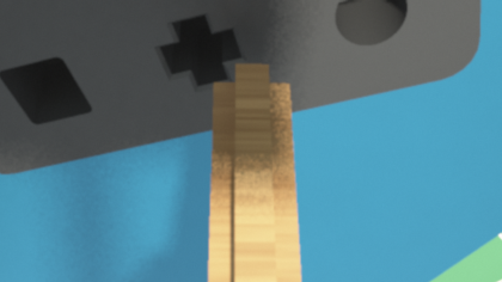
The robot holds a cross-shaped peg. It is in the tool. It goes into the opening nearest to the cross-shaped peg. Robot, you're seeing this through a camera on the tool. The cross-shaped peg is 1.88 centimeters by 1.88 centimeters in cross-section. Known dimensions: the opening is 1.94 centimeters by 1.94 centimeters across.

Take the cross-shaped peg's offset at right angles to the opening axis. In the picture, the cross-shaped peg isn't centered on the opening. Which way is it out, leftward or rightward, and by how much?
Rightward, 13 mm
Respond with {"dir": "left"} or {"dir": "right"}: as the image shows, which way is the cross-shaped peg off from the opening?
{"dir": "right"}
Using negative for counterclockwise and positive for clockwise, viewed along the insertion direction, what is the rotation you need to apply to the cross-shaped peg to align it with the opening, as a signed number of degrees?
-16°
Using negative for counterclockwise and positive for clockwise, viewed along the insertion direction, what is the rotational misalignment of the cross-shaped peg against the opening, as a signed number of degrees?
+16°
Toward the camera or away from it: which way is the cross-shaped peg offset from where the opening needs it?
Away
